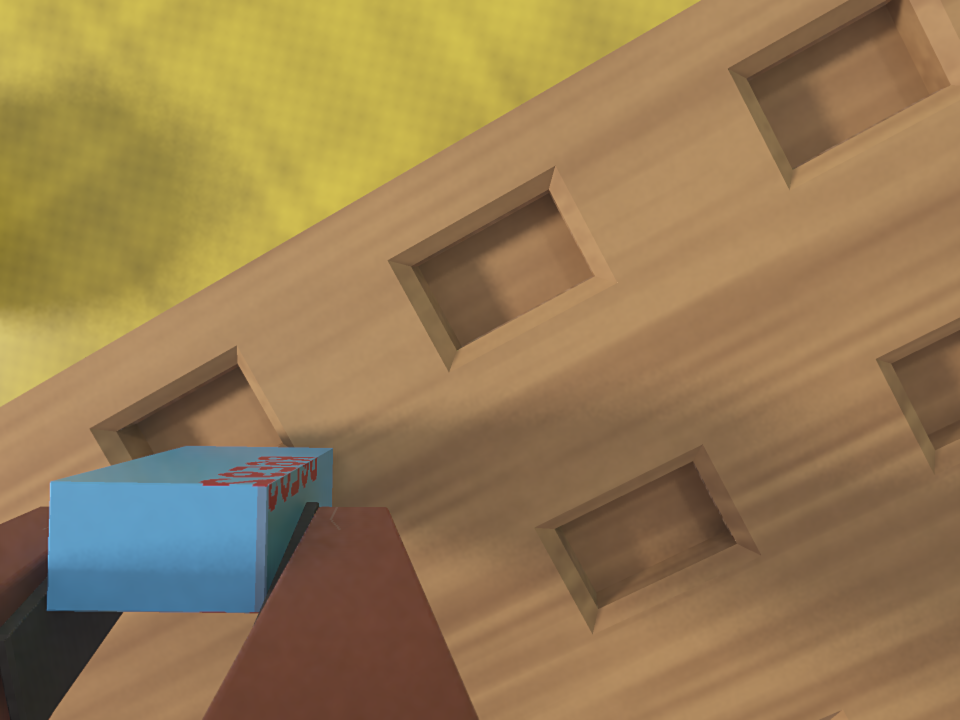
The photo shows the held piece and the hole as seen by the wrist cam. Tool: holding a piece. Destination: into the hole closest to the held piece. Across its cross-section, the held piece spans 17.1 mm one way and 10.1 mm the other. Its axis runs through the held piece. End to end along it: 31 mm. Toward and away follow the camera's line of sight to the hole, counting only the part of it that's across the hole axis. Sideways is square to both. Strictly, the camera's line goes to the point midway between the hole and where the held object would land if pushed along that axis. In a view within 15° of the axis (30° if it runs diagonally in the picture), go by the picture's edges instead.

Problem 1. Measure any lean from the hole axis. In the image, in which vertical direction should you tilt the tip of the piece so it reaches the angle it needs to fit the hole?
Up

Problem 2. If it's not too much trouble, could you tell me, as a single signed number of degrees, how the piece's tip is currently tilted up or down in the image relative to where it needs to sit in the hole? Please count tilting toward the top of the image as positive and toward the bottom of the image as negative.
-3°

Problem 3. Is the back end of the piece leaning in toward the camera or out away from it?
toward

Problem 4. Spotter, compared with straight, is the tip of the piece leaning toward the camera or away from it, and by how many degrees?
Away from the camera, 10°

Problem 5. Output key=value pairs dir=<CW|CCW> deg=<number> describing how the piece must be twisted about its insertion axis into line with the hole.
dir=CCW deg=29

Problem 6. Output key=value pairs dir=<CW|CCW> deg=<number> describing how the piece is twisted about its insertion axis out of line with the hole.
dir=CW deg=29

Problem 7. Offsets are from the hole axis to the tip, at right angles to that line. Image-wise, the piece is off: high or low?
Low

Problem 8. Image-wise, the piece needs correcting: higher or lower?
Higher

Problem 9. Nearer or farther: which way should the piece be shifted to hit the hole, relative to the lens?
Farther

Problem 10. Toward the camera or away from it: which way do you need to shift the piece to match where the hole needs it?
Away

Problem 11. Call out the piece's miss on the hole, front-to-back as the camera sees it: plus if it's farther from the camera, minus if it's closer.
-5 mm
